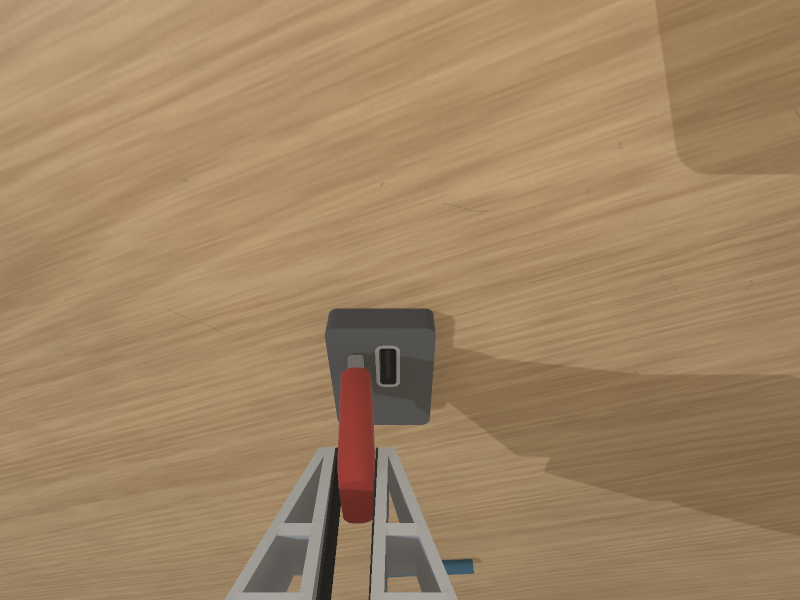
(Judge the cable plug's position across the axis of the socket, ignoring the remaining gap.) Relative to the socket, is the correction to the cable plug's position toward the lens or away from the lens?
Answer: Toward the lens

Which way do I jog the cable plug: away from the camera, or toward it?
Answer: toward

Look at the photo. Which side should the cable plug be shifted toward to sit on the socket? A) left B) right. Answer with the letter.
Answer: B

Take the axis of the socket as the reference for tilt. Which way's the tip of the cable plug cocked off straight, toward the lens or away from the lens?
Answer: Away

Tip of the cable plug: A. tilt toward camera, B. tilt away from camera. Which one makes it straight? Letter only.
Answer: A

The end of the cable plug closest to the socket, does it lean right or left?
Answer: It leans left.
